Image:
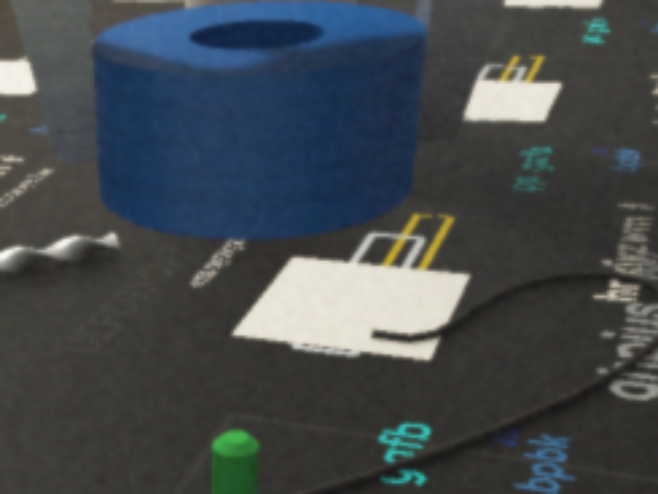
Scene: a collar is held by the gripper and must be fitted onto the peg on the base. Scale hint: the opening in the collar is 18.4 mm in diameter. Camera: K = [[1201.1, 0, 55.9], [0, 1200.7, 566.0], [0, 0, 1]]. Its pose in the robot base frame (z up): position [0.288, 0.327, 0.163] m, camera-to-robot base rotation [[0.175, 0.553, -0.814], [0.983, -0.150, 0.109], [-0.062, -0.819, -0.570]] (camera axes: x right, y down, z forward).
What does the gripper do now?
It's lined up and straight, so guide it straight on.
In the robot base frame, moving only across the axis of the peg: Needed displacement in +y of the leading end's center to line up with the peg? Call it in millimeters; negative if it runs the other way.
-1
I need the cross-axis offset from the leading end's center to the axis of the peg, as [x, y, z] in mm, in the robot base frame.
[-1.2, -1.2, 0.0]
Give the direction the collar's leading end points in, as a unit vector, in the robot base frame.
[0.00, 0.01, -1.00]
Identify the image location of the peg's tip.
[235, 436]
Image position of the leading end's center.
[252, 186]
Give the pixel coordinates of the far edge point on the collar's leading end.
[253, 141]
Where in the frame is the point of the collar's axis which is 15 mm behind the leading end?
[255, 78]
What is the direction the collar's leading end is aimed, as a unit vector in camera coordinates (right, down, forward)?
[0.07, 0.82, 0.57]
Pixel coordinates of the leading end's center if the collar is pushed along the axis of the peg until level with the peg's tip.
[244, 439]
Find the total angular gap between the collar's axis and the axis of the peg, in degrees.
0
